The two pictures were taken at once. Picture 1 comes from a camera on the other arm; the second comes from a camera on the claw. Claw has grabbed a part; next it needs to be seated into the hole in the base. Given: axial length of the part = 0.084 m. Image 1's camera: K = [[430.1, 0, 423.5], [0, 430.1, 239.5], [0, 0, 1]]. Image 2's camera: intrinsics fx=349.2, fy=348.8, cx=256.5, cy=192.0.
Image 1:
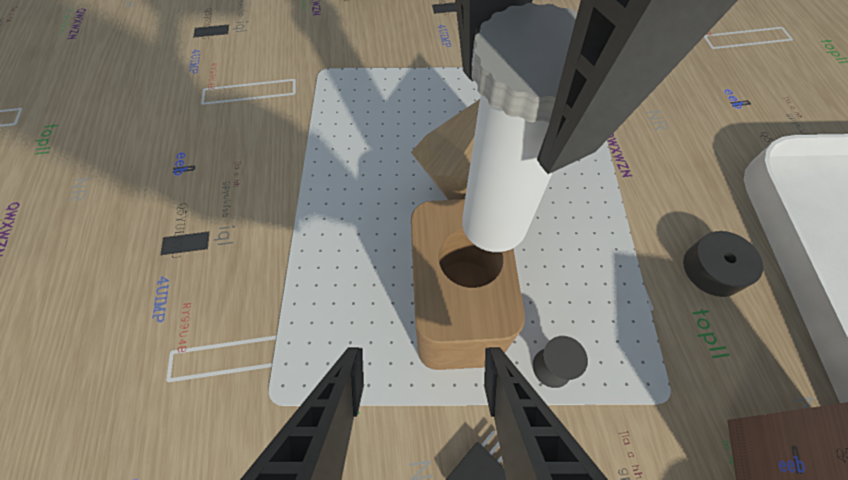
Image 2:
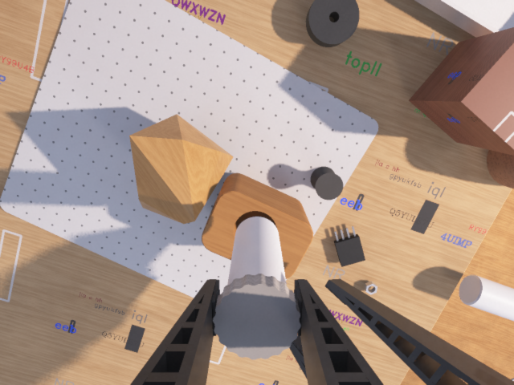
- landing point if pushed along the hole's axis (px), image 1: (486, 252)
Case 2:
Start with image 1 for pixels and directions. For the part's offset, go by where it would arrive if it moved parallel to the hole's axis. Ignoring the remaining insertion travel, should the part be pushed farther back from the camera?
No.
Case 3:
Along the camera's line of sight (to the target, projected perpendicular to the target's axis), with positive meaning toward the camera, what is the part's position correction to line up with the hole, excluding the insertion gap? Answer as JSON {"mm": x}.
{"mm": 4.4}
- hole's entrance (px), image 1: (470, 257)
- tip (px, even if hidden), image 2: (256, 236)
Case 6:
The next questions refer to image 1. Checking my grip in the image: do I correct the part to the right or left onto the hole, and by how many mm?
Left, 6.3 mm
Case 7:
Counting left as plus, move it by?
6.3 mm
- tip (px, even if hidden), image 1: (494, 223)
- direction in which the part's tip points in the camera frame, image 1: [0.00, 0.46, 0.89]
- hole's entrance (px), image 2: (255, 231)
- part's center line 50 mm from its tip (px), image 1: (517, 142)
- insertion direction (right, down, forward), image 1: [0.00, 0.46, 0.89]
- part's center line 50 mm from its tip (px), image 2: (256, 277)
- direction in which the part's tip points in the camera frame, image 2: [0.00, -0.26, 0.96]
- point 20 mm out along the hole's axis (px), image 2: (255, 243)
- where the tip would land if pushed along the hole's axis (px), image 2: (256, 221)
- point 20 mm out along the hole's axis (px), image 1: (475, 237)
